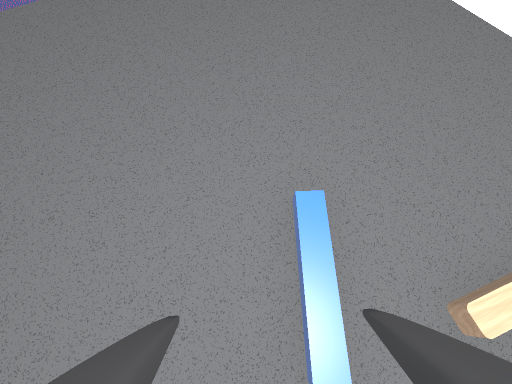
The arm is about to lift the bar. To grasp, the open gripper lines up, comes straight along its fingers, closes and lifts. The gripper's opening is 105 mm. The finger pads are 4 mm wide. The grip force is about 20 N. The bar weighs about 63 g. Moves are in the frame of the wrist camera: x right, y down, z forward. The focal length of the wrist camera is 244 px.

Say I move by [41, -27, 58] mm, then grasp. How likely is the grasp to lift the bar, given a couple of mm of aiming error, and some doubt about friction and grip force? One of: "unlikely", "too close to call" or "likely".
unlikely

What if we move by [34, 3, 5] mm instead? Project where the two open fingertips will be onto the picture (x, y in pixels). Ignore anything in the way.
[239, 319] and [415, 313]

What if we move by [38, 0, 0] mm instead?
[246, 319] and [427, 312]

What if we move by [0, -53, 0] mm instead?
[179, 226] and [362, 220]

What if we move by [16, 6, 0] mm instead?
[208, 329] and [390, 323]

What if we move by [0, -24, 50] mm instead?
[199, 254] and [334, 249]
